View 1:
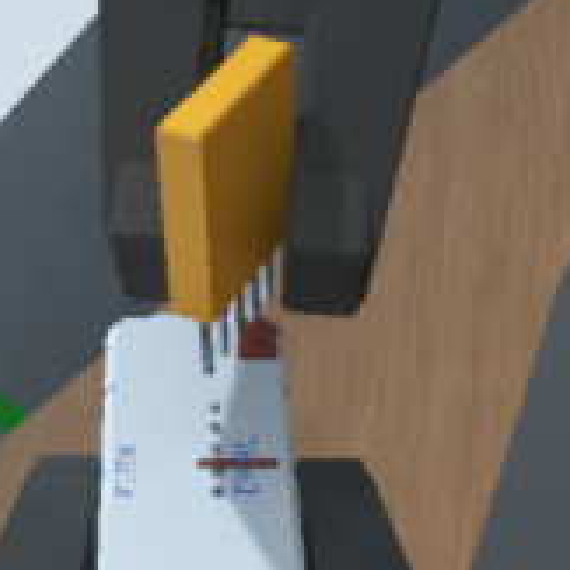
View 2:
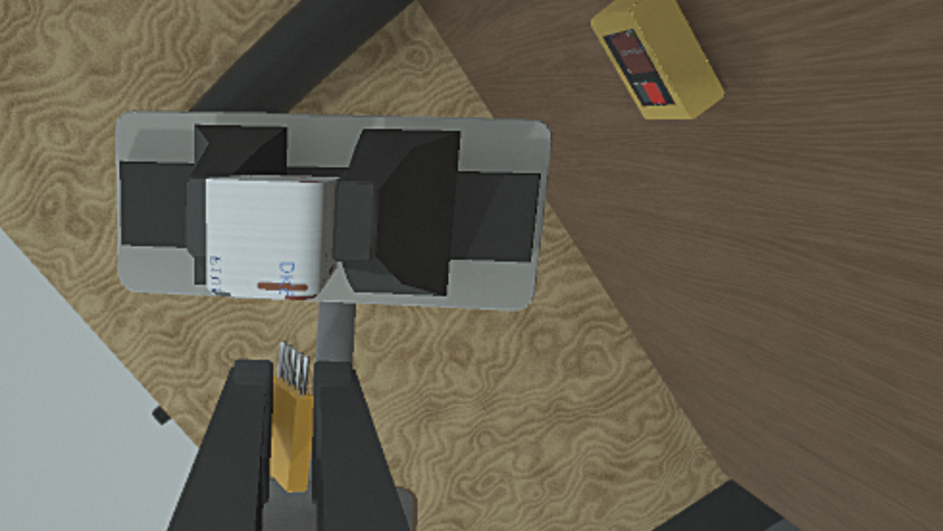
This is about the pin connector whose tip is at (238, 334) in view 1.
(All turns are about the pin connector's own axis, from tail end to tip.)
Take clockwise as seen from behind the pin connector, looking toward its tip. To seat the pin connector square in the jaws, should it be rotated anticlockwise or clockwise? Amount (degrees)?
22.5° anticlockwise

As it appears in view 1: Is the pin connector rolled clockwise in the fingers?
yes
